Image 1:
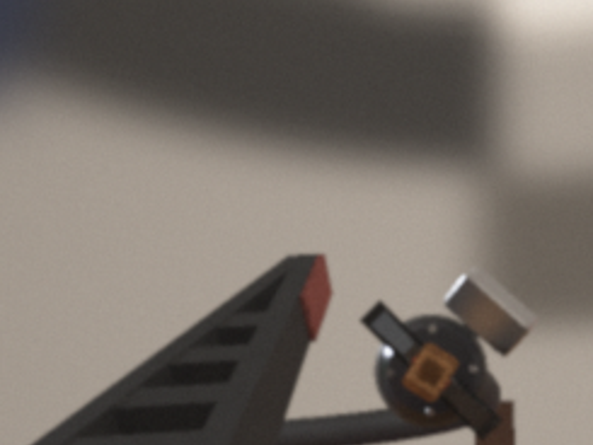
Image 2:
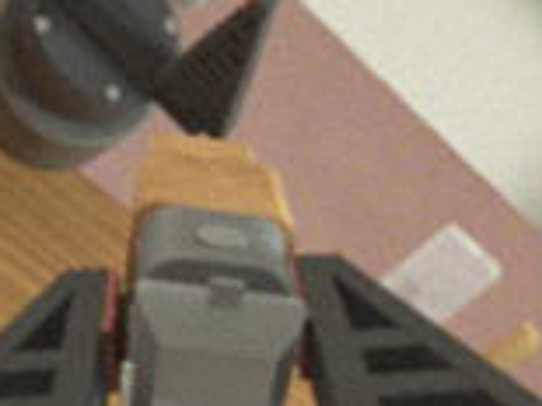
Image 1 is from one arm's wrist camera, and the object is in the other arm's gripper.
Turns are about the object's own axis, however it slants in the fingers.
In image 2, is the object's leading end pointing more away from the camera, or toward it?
away
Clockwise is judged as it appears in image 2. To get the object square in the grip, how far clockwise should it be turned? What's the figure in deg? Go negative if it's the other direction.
-12
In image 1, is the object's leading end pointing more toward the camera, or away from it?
toward
